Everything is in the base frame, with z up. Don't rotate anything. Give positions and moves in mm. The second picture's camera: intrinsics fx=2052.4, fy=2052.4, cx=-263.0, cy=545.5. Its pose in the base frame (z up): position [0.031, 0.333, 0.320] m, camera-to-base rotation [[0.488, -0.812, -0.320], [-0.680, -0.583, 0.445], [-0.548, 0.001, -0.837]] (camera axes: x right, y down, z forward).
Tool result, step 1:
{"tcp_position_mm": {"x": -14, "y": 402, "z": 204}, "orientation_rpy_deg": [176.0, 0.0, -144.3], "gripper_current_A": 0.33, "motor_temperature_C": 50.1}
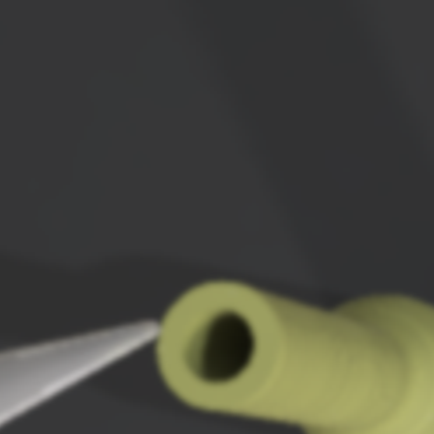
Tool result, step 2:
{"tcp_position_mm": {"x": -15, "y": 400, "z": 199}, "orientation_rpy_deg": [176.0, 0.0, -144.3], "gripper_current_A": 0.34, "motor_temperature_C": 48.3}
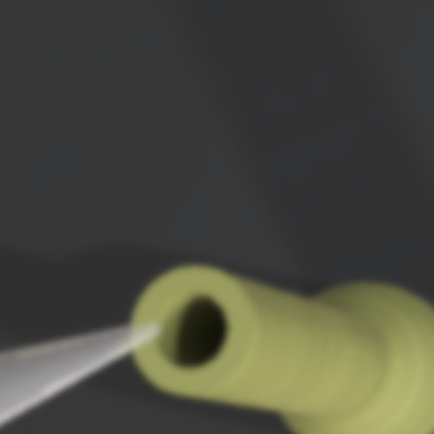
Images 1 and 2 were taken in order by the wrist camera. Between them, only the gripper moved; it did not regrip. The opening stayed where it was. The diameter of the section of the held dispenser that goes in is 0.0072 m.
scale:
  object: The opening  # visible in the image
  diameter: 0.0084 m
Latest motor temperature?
48.3 C
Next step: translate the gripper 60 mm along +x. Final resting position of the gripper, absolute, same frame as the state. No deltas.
{"x": 45, "y": 400, "z": 199}
